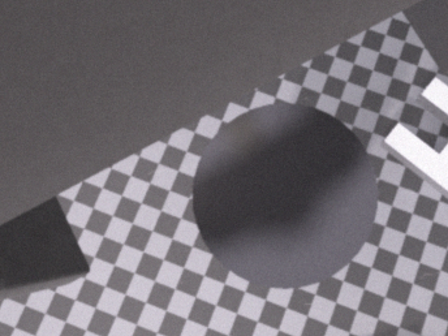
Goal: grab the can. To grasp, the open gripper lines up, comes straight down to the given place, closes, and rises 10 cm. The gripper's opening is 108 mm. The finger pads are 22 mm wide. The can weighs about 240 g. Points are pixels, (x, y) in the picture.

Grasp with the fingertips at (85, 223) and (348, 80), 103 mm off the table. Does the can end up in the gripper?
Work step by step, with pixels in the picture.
Way in: clear.
The fingers overlap it by 31 mm from their tips.
They meet a corner or a slope.
That's too steep for friction to hold.
Answer: No
